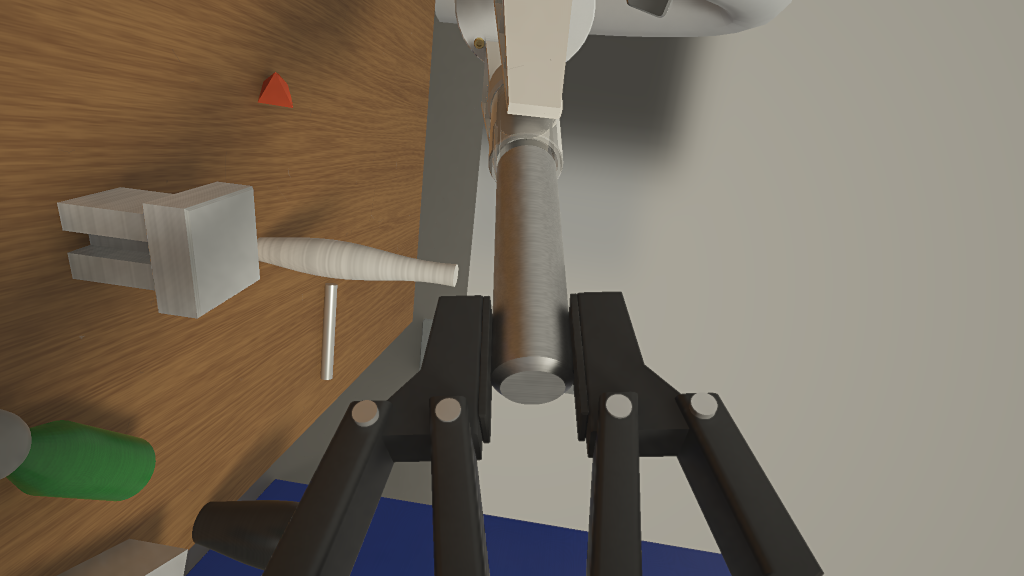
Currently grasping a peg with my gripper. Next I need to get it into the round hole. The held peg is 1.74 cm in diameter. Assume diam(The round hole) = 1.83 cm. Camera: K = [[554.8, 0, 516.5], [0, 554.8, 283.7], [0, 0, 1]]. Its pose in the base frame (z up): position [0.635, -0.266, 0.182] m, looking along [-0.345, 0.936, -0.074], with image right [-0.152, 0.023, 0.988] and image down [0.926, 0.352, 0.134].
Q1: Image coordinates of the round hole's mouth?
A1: [525, 165]

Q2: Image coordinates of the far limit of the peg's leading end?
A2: [526, 184]

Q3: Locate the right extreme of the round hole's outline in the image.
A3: [555, 164]

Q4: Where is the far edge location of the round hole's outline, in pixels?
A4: [526, 188]

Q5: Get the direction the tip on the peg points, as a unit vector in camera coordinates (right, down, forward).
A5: [-0.01, -0.75, 0.66]

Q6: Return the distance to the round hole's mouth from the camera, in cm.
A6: 17.7 cm

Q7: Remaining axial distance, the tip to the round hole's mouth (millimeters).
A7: 8.3 mm

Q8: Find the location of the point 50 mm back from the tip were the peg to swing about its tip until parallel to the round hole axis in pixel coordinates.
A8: [528, 296]

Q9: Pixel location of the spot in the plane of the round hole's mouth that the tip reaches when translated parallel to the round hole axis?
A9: [526, 149]

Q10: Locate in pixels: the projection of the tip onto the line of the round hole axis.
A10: [525, 182]

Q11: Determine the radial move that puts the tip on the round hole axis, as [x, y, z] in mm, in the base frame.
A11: [2.1, 5.5, 0.1]

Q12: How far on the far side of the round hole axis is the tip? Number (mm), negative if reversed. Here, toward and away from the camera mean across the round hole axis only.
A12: -5.8

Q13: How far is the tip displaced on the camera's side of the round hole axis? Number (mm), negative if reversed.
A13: 5.8

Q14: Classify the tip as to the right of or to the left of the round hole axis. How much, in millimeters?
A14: Right, 0.2 mm

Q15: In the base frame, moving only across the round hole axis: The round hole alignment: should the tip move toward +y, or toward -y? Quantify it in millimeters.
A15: +y, 5.5 mm

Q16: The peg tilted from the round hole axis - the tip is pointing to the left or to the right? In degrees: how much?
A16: 0°

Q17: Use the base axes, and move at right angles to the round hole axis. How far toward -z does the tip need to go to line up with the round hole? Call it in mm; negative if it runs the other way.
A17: -0.1

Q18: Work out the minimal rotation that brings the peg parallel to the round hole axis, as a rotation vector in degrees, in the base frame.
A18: [0, 0, 0]

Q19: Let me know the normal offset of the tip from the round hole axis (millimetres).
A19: 5.8 mm
